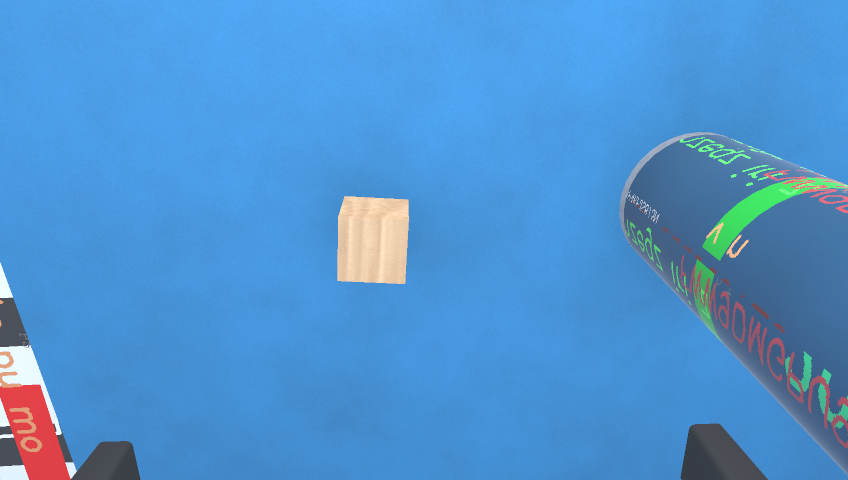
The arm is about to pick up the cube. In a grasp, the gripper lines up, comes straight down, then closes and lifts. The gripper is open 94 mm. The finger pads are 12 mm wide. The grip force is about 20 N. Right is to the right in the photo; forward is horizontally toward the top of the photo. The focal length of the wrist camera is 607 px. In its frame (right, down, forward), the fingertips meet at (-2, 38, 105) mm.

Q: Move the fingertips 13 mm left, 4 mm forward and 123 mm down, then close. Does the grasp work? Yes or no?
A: Yes

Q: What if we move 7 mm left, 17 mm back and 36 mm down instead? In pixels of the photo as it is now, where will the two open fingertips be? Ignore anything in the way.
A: (180, 421) and (578, 410)
